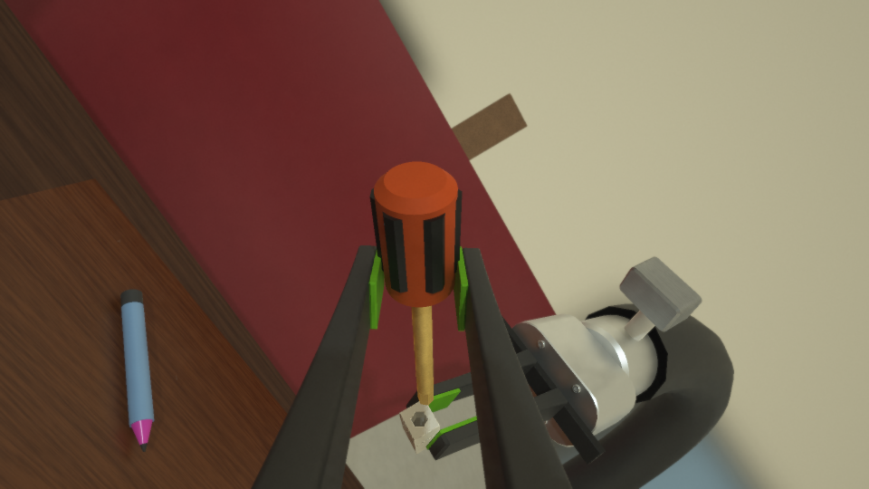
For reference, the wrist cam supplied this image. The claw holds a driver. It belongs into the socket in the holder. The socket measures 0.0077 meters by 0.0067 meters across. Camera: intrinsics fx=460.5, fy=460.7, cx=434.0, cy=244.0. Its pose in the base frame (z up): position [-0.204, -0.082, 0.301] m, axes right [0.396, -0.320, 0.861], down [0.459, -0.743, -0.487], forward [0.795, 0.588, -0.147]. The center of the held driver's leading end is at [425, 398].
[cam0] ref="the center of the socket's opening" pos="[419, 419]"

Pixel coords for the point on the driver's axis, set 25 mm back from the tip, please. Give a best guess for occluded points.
[424, 368]
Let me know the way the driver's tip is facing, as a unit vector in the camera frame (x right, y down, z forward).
[0.01, 0.73, 0.68]
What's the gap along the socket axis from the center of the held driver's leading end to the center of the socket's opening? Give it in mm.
16.5 mm
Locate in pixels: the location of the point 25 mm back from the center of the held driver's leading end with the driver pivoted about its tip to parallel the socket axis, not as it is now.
[423, 377]
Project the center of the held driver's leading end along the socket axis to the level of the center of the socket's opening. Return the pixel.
[427, 411]
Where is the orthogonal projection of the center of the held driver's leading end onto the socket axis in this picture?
[417, 407]
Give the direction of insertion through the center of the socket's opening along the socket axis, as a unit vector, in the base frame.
[0.92, 0.00, -0.40]
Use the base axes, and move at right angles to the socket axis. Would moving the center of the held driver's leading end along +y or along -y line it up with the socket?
-y
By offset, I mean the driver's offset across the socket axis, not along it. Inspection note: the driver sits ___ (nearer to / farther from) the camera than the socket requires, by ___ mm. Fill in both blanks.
Farther from, 3.2 mm
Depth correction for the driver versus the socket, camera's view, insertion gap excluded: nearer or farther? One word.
nearer
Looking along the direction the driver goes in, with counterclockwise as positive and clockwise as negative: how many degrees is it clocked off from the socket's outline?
-11°
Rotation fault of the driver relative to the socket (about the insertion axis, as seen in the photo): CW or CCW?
CW
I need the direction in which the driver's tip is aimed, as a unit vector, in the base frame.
[0.88, -0.14, -0.45]
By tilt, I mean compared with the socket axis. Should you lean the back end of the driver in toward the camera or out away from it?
toward
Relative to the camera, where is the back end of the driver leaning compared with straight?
Away from the camera
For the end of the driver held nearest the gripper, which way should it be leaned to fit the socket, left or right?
left
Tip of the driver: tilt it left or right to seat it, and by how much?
Right by 2°
